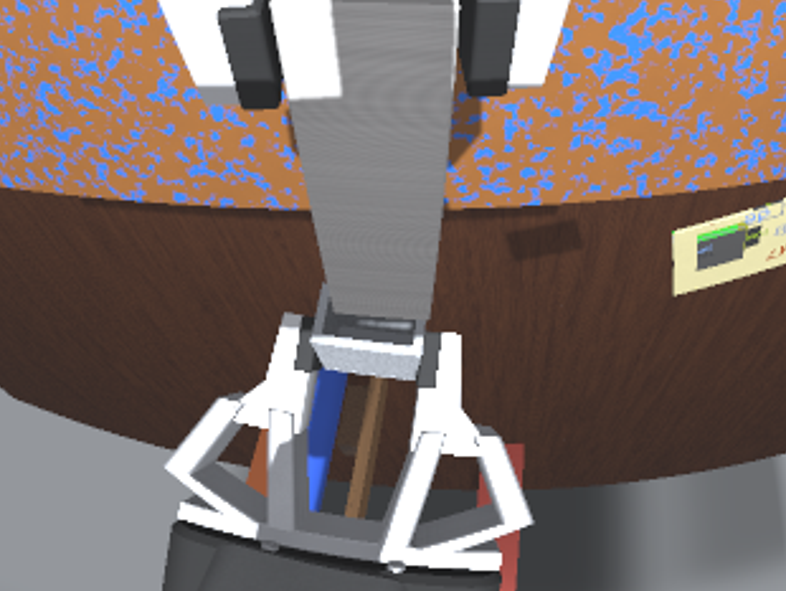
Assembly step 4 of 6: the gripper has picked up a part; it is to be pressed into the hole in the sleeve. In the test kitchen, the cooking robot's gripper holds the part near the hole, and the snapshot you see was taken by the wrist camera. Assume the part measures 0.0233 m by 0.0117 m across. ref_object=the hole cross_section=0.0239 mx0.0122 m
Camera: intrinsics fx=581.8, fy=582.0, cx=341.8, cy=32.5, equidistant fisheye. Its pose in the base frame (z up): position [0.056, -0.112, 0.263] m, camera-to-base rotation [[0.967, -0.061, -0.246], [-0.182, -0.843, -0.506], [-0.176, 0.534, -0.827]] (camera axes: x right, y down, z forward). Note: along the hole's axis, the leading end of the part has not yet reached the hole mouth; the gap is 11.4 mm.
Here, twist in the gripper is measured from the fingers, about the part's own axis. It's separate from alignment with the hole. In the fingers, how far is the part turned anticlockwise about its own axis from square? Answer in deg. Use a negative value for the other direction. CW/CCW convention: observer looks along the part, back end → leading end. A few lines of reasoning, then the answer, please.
Across its leading end, its midline runs from [339, 293] to [428, 300]
Square in the fingers, that would run from [338, 298] to [428, 294]
So it's rolled about 8° clockwise
So: -8
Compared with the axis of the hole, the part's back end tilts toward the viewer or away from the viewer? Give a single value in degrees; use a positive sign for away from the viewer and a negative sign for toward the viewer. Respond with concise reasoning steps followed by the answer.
Leading end at [383, 297]
50 mm back along its center line: [378, 181]
If it were straight, that would be at [380, 209]
The difference has a component of 28.9 px away from the viewer
At about 5.0 px/mm, that's 28.9 / 5.0 = 5.8 mm
Its back end leans asin(5.8 / 50) = 7° that way, so its leading end points toward the viewer
So: 7
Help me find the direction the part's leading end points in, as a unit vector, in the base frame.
[-0.13, -0.98, -0.13]
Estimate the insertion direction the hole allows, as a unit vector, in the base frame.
[-0.15, -0.96, -0.24]
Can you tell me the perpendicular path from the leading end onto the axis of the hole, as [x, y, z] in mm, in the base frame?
[-3.2, -0.3, 3.1]
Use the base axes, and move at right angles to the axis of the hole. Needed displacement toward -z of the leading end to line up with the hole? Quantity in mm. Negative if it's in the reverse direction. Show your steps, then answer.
Move to the right ≈ -3.7 mm, along [0.98, -0.10, -0.20]
Move away from the viewer ≈ -2.5 mm, along [-0.16, 0.26, -0.95]
z: -3.7 × -0.2 + -2.5 × -0.95 = 3.1 mm
So: -3.1
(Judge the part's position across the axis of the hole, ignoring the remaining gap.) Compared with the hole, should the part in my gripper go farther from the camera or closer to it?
It should go closer to the camera.
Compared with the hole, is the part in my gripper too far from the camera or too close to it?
It's too far from the camera.
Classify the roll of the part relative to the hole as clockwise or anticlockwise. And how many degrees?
2° anticlockwise
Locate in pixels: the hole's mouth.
[370, 319]
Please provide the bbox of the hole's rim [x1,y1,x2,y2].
[321, 292, 418, 346]
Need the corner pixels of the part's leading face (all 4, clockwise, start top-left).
[342, 274], [429, 281], [427, 319], [336, 311]
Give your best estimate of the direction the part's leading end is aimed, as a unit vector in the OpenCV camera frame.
[0.08, 0.77, 0.63]
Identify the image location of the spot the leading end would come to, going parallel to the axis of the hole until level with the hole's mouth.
[384, 309]
